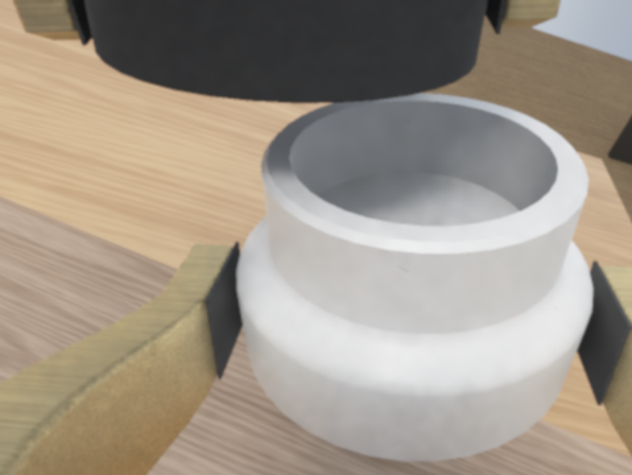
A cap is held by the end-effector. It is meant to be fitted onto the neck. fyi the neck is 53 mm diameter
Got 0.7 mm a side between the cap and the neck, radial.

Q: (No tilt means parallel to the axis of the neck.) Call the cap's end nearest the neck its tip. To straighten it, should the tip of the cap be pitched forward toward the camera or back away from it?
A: The tip should be pitched back away from the camera.

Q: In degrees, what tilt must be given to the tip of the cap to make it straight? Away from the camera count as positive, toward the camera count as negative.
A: +4.5°

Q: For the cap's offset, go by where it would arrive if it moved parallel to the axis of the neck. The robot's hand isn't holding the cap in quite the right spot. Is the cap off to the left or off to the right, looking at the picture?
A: It's off to the left.

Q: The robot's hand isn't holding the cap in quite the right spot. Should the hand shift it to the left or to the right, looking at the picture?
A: It should shift it to the right.

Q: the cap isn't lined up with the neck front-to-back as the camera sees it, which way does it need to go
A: forward, toward the camera

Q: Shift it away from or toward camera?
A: Toward

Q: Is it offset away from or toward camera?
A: Away

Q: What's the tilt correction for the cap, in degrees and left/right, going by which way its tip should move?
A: 2.9° right
